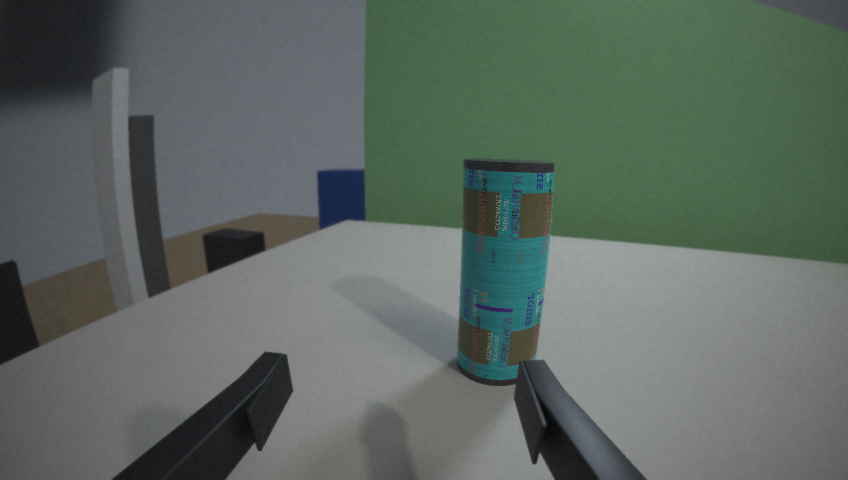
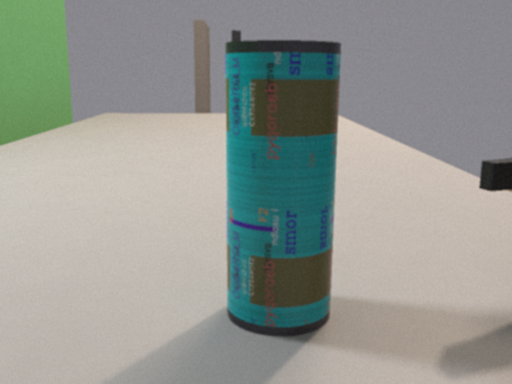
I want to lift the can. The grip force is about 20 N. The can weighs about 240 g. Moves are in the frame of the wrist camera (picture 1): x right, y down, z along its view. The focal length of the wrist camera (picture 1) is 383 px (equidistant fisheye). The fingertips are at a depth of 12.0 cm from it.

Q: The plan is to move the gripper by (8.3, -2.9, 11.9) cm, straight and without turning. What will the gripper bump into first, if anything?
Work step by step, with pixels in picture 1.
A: Path of the gripper's tip: (400, 380) to (541, 266)
Height above the table: 6.7 cm to 6.7 cm
After 12.6 cm, a finger hits the can at (465, 288).
Answer: The can

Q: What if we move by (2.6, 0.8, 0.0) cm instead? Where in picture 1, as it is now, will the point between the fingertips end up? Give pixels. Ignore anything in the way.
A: (477, 400)

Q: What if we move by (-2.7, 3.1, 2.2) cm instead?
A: (341, 427)

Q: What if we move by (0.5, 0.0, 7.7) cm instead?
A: (419, 328)

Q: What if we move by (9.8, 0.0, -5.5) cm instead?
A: (762, 414)
